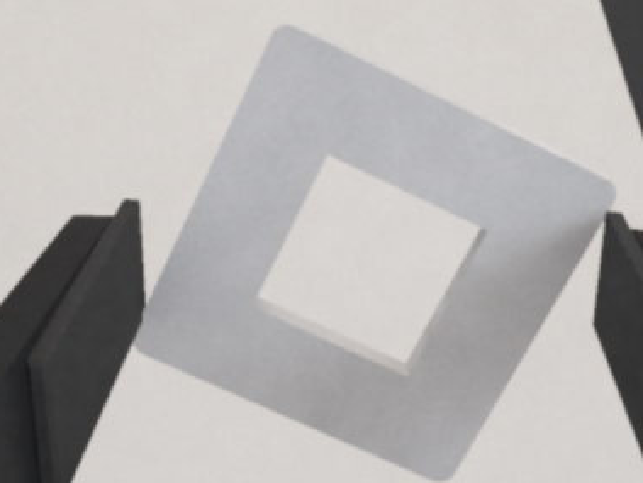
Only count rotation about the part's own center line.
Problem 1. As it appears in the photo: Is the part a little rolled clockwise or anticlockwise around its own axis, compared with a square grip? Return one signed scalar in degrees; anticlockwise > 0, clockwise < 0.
-25
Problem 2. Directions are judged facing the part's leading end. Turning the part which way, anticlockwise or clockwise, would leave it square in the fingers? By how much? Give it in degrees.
Clockwise, 25 degrees
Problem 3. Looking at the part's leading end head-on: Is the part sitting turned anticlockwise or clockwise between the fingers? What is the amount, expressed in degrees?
Anticlockwise, 25 degrees
